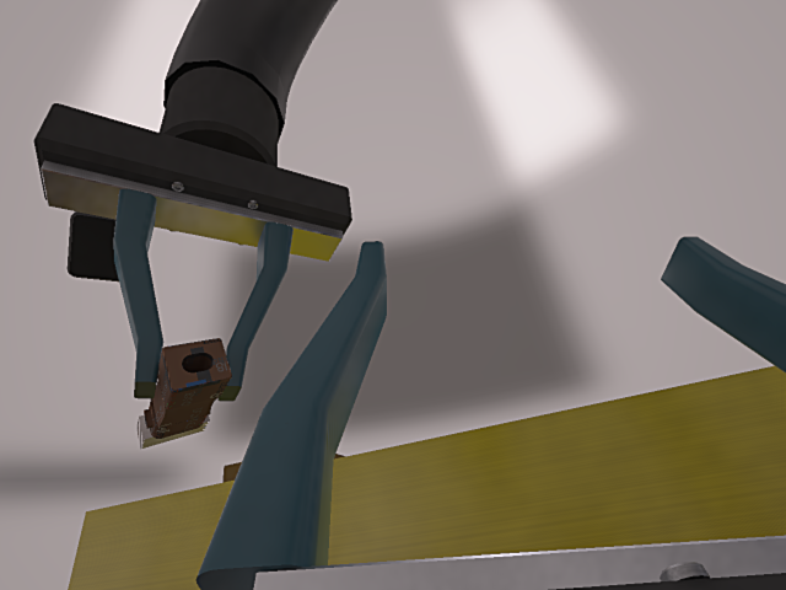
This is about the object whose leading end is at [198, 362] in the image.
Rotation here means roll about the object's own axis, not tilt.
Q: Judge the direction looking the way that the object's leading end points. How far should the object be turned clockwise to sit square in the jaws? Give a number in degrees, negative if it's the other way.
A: -19

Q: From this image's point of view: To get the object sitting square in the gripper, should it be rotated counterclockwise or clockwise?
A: Clockwise
